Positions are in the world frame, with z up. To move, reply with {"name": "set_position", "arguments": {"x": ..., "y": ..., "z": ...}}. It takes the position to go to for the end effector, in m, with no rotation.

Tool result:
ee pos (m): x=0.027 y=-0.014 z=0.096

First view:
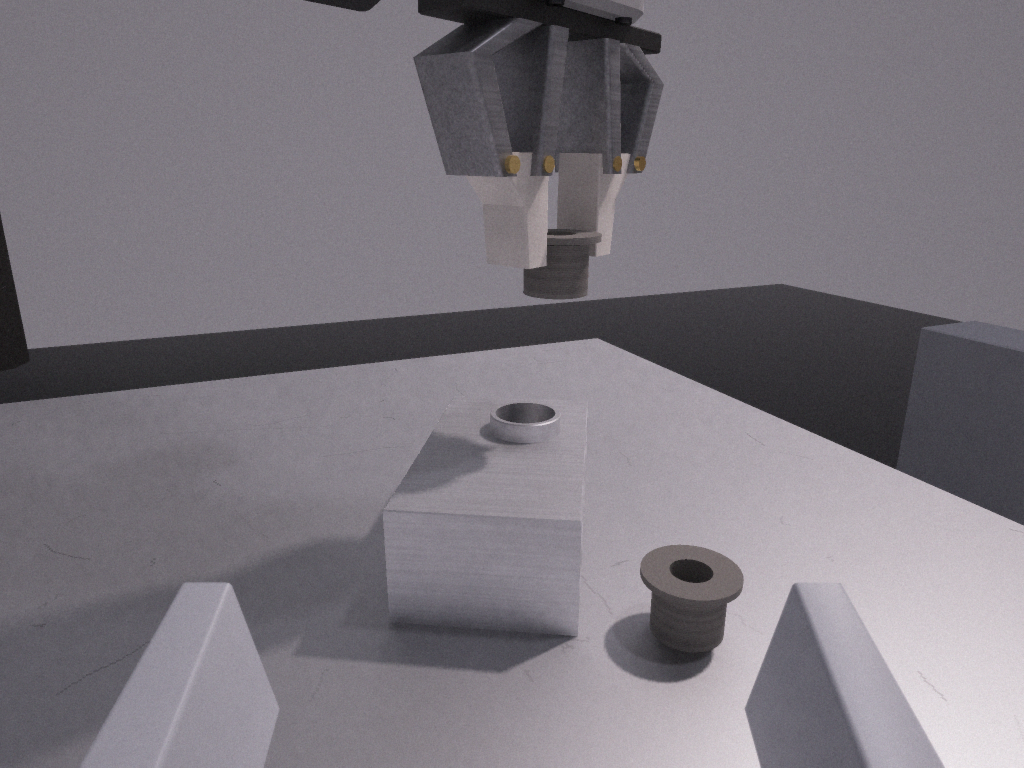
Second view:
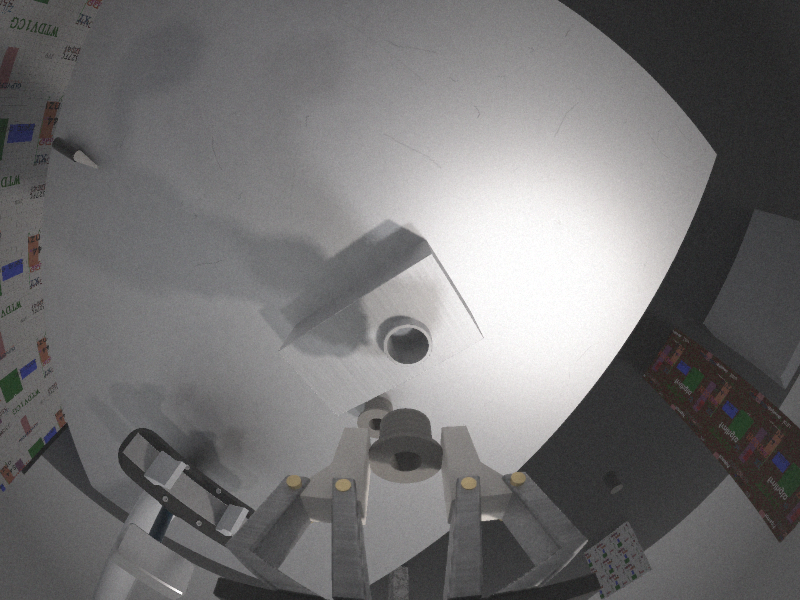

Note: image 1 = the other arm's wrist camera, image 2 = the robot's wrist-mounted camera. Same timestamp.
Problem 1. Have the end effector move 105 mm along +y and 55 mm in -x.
{"name": "set_position", "arguments": {"x": -0.028, "y": 0.091, "z": 0.096}}
